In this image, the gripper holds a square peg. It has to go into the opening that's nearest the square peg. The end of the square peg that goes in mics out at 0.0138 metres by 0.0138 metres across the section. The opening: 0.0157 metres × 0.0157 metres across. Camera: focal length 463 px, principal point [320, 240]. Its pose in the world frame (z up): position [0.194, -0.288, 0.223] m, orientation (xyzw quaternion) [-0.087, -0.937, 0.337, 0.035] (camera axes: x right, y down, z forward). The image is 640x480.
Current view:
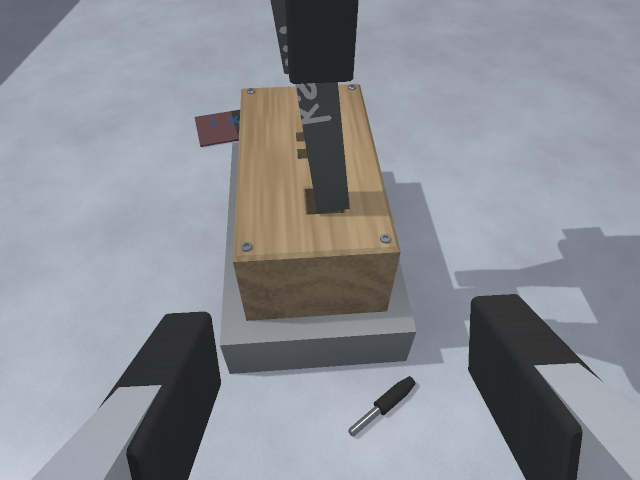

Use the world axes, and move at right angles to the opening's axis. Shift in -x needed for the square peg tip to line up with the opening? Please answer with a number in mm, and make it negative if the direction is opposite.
-2.7

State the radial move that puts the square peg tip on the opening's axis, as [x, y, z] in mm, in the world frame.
[2.7, -3.2, 0.0]

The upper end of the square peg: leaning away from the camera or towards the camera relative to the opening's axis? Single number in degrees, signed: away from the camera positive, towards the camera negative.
2

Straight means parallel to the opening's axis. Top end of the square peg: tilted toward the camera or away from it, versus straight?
Away

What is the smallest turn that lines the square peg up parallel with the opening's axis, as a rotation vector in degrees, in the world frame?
[-3, -7, 0]

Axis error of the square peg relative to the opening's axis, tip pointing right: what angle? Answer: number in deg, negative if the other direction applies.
7

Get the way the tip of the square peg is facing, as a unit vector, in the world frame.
[-0.11, 0.05, -0.99]

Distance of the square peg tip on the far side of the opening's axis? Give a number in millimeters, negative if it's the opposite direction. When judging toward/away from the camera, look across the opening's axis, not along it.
-2.6

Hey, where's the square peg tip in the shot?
[331, 200]

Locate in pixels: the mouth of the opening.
[324, 199]

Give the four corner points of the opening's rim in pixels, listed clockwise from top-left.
[304, 187], [340, 185], [343, 211], [307, 213]

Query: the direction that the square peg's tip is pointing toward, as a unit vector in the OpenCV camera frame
[0.11, 0.66, 0.75]

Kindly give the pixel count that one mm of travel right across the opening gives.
2.3

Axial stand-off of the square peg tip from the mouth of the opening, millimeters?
2.3 mm

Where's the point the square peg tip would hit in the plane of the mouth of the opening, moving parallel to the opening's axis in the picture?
[331, 203]
